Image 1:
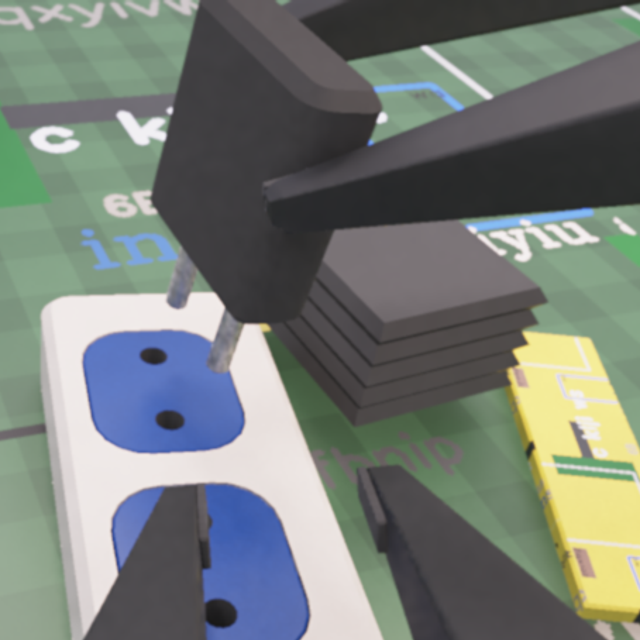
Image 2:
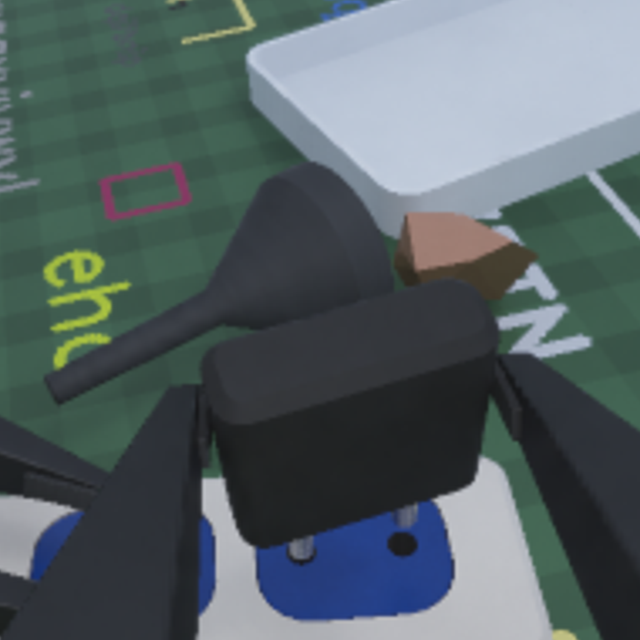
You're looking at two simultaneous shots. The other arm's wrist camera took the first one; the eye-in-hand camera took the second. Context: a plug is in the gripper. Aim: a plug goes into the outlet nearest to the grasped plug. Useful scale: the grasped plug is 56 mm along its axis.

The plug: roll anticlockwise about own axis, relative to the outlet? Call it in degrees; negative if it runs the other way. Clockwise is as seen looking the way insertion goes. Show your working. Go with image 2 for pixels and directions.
Across its tip, its midline runs from (290, 552) to (414, 514)
Matched to the outlet, that would run from (287, 538) to (419, 527)
So it's rolled about 13° anticlockwise
So: 13
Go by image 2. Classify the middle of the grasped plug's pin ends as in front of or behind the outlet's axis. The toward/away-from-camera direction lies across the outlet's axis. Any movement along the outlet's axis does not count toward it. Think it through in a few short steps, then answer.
Image 2: tip at (352, 533), outlet at (351, 548)
Image 1: tip at (195, 335), outlet at (161, 386)
Let g be the gap along the axis, d the offset away from image 2's camera, and s the offset to the right in image 2
s ≈ 0.4 mm
In image 2 it looks 2.5 mm out along the axis: 0.56 g + 0.83 d = 2.5
In image 1 it looks 10.3 mm out along the axis: 0.76 g - 0.11 d + 0.64 s = 10.3
Solving: g = 12.4 mm, d = -5.4 mm
So: in front
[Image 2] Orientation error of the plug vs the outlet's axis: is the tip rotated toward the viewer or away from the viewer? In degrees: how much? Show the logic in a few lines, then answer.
If it were straight, the plug would be seen about 35° from end-on
It's seen about 27° from end-on
Its tail end leans 35 - 27 = 8° toward the viewer, so its tip points away from the viewer
So: 8 degrees away
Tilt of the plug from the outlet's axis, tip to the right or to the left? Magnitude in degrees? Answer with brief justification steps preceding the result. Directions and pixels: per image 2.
Tip at (352, 533)
50 mm back along its center line: (348, 366)
If it were straight, that would be at (343, 329)
The difference has a component of 3.6 px to the right
At about 7.19 px/mm, that's 3.6 / 7.19 = 0.5 mm
Its tail end leans asin(0.5 / 50) = 1° that way, so its tip points to the left
So: 1 degree left
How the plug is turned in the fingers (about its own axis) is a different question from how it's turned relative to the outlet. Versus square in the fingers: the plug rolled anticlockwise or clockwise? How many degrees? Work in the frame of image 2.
13 degrees anticlockwise
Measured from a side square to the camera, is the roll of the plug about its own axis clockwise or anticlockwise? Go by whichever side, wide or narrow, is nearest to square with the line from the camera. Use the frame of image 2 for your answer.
anticlockwise
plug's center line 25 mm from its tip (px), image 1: (232, 218)
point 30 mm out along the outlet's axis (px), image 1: (177, 255)
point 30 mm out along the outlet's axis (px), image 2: (346, 446)
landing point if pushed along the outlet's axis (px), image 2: (354, 572)
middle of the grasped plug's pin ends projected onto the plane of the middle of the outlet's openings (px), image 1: (188, 385)
